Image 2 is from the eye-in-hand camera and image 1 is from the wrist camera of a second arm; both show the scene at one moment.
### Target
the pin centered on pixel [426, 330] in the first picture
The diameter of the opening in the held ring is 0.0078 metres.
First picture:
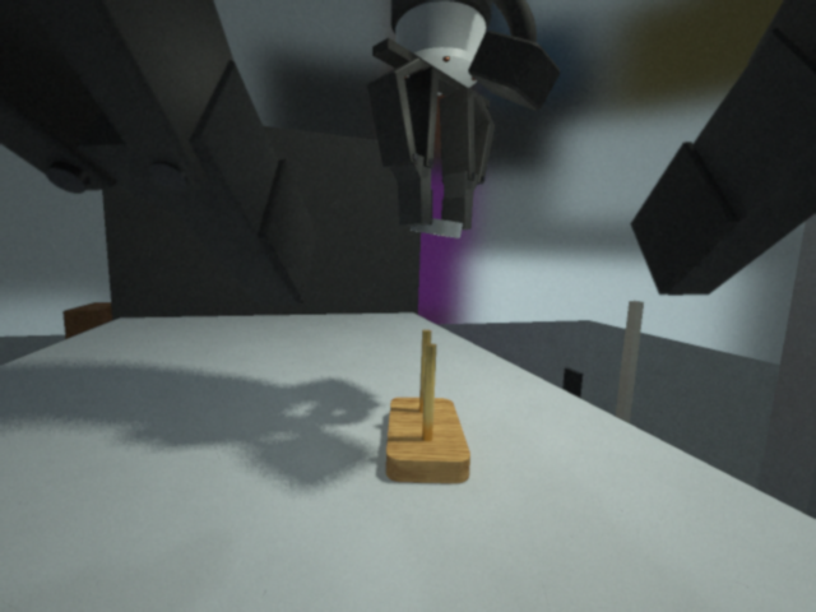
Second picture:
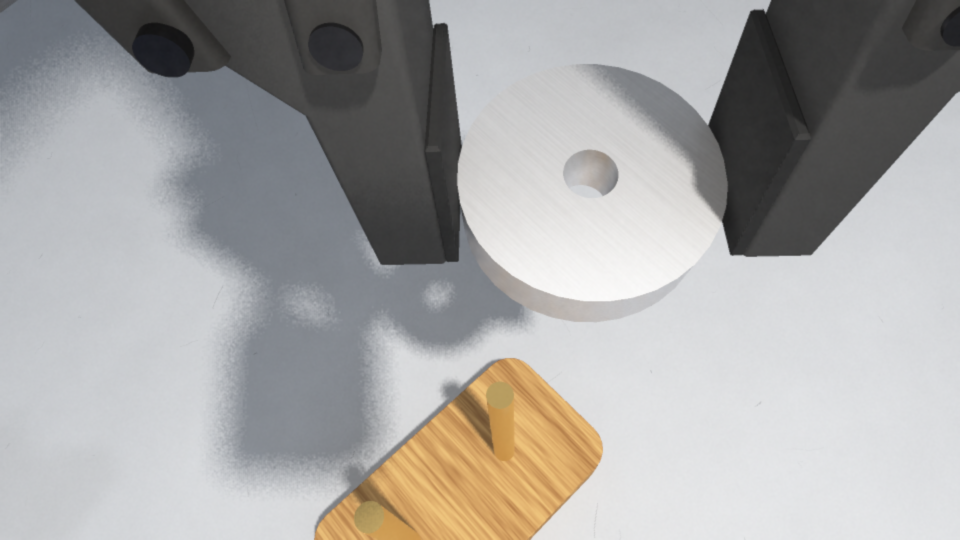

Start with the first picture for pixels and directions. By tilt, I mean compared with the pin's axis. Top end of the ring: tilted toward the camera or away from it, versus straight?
Toward
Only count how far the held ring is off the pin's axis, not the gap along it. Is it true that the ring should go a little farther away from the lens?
No
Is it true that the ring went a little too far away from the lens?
Yes
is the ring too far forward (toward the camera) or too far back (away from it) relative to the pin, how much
too far back, 16 mm
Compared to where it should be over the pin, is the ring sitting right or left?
right
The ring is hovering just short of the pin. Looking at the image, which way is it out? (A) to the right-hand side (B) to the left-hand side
A
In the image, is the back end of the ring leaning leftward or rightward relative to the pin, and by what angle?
Rightward, 7°
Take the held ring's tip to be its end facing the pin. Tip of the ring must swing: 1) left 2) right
2
